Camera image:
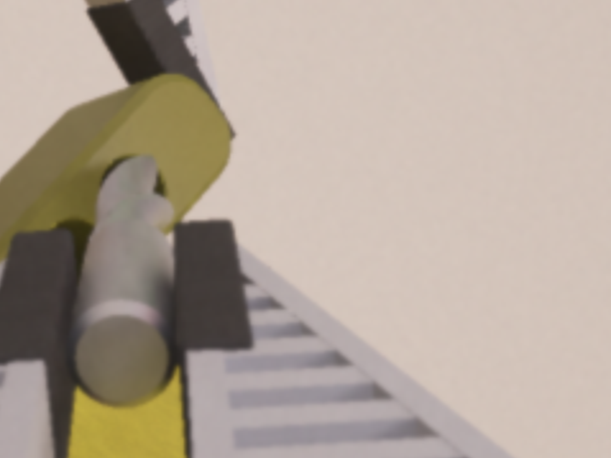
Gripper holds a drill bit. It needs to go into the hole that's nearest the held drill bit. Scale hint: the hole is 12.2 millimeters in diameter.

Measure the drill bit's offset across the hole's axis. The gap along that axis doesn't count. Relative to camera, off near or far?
Near
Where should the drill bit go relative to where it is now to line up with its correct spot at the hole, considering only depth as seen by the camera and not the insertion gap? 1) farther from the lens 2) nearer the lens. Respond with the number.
1
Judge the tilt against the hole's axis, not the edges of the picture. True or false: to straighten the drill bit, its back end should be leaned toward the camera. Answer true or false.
false
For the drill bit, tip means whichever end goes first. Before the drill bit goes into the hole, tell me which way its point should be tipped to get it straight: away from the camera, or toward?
Toward
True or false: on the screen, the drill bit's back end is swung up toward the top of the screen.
False
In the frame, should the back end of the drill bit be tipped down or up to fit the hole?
up
